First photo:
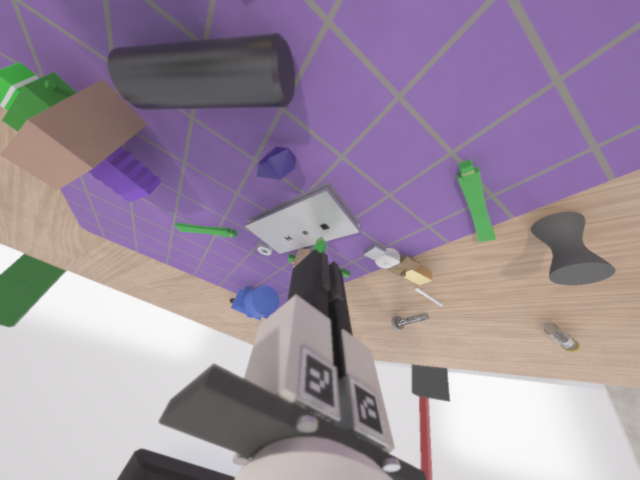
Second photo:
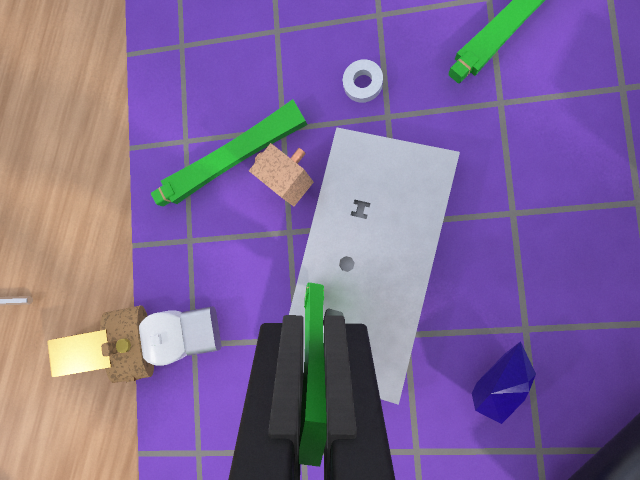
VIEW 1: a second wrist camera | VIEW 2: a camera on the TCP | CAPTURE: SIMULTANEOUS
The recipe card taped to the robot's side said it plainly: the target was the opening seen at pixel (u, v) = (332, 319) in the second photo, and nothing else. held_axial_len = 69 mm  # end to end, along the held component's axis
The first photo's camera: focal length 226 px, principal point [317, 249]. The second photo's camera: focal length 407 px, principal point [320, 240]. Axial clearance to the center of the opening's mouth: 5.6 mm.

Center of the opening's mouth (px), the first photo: [324, 226]
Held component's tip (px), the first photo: [320, 240]
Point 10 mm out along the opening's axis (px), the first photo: [322, 236]
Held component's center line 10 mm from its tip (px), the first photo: [319, 247]
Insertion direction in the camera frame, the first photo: [0.22, -0.81, 0.55]
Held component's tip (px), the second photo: [314, 290]
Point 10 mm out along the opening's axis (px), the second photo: [329, 322]
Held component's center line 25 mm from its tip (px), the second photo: [313, 326]
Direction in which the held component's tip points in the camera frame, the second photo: [-0.01, -0.30, 0.95]
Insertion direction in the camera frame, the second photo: [0.15, 0.08, 0.99]
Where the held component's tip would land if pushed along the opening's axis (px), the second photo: [316, 290]
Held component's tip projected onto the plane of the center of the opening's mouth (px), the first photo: [322, 235]
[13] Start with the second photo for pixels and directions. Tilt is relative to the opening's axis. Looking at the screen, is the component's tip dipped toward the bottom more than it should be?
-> No
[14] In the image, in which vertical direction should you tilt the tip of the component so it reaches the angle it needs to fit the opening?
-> Down
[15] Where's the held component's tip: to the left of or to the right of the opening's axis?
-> Left
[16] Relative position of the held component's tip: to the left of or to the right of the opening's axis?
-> Left
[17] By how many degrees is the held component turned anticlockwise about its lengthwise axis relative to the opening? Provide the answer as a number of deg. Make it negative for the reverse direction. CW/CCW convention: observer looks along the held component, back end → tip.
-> 3
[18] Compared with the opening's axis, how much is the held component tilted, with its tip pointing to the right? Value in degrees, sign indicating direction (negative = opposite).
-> -8
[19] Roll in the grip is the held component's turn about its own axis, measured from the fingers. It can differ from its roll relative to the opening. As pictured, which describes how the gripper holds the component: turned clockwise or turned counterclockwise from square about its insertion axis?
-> It's held turned clockwise from square.
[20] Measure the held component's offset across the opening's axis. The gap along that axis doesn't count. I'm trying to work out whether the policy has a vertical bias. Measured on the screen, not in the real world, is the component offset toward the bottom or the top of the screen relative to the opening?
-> Top
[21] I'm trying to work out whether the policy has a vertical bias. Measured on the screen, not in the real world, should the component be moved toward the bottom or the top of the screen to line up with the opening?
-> Bottom
